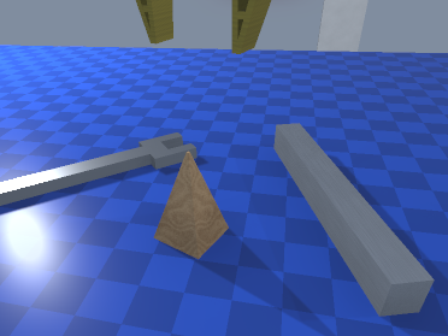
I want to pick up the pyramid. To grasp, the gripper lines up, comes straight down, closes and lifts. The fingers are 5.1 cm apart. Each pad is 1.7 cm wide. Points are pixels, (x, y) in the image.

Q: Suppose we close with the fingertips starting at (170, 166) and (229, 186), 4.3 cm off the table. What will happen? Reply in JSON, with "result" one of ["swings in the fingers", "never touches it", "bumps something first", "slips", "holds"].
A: {"result": "holds"}
